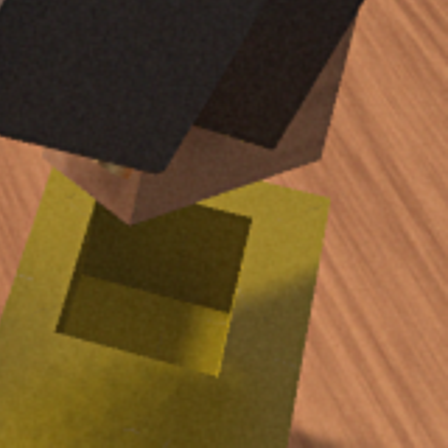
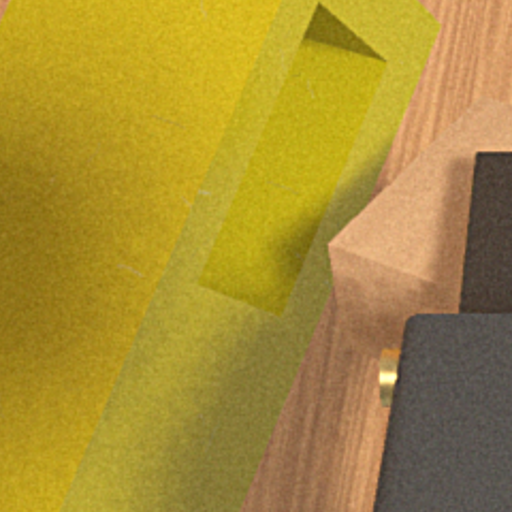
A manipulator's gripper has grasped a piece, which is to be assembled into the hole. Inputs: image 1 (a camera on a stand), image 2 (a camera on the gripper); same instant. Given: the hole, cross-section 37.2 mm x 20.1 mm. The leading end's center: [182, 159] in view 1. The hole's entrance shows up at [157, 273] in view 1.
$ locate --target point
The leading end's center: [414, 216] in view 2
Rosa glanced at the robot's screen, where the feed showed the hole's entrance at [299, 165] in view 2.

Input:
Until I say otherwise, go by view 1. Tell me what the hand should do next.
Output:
Roll the piece 38.2° counterclockwise, as seen from its tail end. Then push it straight in.
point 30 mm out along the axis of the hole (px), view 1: [202, 72]
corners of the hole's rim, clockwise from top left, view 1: [101, 179], [252, 218], [218, 376], [54, 332]
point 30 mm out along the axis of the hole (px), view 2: [503, 234]
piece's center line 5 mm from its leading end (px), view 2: [449, 228]
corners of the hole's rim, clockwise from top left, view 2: [318, 1], [388, 62], [281, 317], [196, 284]
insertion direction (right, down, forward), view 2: [-0.88, -0.29, 0.36]
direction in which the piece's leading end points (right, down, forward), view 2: [-0.88, -0.30, 0.36]
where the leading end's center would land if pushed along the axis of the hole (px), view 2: [294, 175]
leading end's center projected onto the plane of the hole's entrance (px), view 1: [155, 278]
